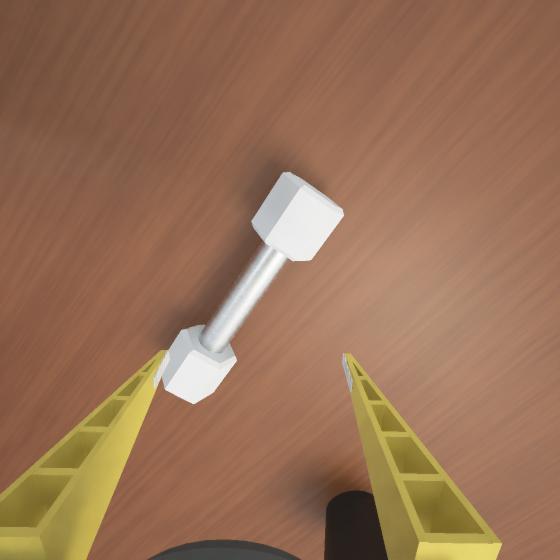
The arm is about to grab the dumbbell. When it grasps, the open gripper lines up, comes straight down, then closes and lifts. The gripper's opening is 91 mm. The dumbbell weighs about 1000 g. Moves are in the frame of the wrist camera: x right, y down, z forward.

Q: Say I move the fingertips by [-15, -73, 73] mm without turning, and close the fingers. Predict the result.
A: A finger hits the dumbbell on the way in.
